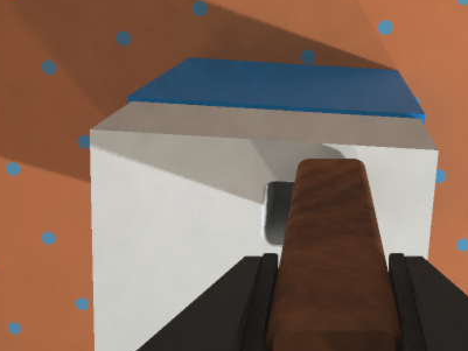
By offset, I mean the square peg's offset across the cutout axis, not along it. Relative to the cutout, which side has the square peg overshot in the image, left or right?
Right
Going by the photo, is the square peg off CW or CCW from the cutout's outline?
It's off 4° CCW.
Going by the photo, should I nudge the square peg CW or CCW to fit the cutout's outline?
Nudge it 4° CW.
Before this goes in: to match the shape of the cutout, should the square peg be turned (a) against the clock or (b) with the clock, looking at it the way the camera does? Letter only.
b
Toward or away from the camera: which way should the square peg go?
Away from the camera
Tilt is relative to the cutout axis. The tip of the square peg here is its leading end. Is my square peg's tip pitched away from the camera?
Yes.
